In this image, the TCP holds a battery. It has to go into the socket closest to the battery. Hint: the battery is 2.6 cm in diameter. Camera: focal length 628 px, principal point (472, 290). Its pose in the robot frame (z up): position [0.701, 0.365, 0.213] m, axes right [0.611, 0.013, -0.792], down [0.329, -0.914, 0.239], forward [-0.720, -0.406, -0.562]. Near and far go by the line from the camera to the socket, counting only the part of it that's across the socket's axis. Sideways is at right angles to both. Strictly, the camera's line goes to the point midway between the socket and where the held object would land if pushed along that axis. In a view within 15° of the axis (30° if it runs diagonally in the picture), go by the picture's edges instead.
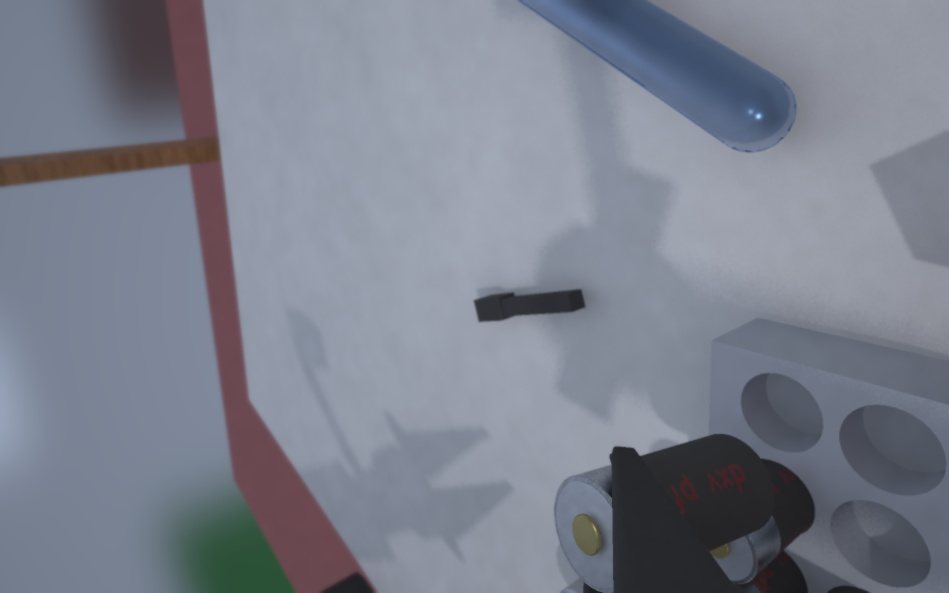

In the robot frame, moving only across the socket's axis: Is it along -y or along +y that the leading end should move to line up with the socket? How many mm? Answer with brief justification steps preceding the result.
Move down in the image ≈ -7.6 mm, along [0.86, -0.50, 0.00]
Move farther from the camera ≈ 7.9 mm, along [-0.50, -0.86, 0.00]
y: -7.6 × -0.5 + 7.9 × -0.86 = -3.0 mm
So: 3.0 mm -y

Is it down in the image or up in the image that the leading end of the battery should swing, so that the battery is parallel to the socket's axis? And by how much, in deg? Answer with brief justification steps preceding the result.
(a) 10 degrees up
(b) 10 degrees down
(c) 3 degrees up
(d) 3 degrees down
Leading end at (730, 482)
50 mm back along its center line: (588, 533)
If it were straight, that would be at (605, 574)
The difference has a component of 42.5 px up in the image
At about 4.89 px/mm, that's 42.5 / 4.89 = 8.7 mm
Its back end leans asin(8.7 / 50) = 10° that way, so its leading end points down in the image
So: a

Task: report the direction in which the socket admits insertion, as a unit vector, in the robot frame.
[0.00, 0.00, -1.00]

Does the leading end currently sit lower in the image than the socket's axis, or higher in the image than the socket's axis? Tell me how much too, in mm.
7.6 mm lower

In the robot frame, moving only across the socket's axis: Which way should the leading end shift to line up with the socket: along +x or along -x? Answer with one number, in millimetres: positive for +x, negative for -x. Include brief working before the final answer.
Move down in the image ≈ -7.6 mm, along [0.86, -0.50, 0.00]
Move farther from the camera ≈ 7.9 mm, along [-0.50, -0.86, 0.00]
x: -7.6 × 0.86 + 7.9 × -0.5 = -10.5 mm
So: -10.5

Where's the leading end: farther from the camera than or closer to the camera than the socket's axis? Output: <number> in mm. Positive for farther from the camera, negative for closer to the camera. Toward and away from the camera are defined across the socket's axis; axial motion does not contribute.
-7.9

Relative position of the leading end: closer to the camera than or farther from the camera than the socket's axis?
closer

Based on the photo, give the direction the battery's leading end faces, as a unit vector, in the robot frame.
[0.13, -0.13, -0.98]
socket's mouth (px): (779, 412)
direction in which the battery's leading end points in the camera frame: [0.86, -0.08, 0.51]
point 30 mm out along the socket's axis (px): (727, 448)
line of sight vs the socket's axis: 37 degrees
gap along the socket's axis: 46.4 mm
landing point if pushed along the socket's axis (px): (814, 420)
